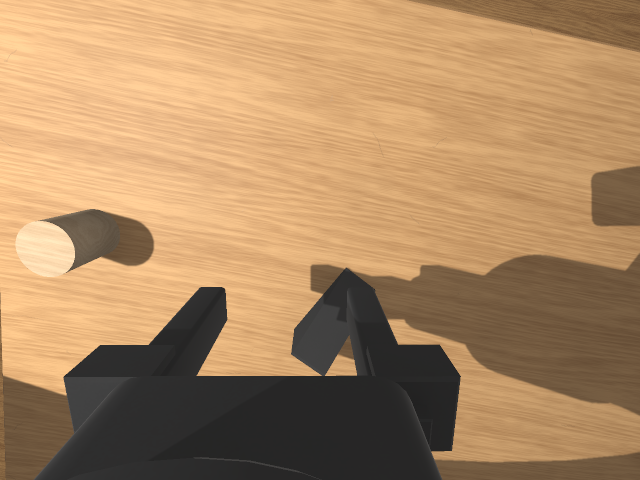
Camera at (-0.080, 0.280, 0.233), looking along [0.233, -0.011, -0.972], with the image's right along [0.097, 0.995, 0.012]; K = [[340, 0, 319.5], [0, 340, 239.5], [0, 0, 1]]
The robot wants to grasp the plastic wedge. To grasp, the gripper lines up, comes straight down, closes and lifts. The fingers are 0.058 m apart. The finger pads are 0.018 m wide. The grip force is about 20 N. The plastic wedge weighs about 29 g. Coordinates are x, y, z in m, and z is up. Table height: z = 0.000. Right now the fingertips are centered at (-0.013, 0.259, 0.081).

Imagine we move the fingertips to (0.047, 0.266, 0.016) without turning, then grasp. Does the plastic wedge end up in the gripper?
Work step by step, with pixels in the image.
Open fingertips: (274, 343) and (355, 343)
Their height above the table: 0.016 m
Way in: clear.
The fingers overlap it by 0.019 m from their tips.
Width at the pads: 0.037 m
Once gripped, the pads press on it about 10° from head-on.
Weight: about 29 g
Center of mass: (327, 325), 0.015 m horizontally from the middle of where it's gripped
The pads can hold that.
Answer: Yes

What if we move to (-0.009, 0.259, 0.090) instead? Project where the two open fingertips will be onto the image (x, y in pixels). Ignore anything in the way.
(223, 322) and (349, 322)

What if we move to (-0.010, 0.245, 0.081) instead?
(198, 314) and (318, 314)

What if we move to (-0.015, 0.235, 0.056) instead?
(194, 287) and (298, 287)

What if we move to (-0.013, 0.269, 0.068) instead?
(252, 292) and (364, 292)
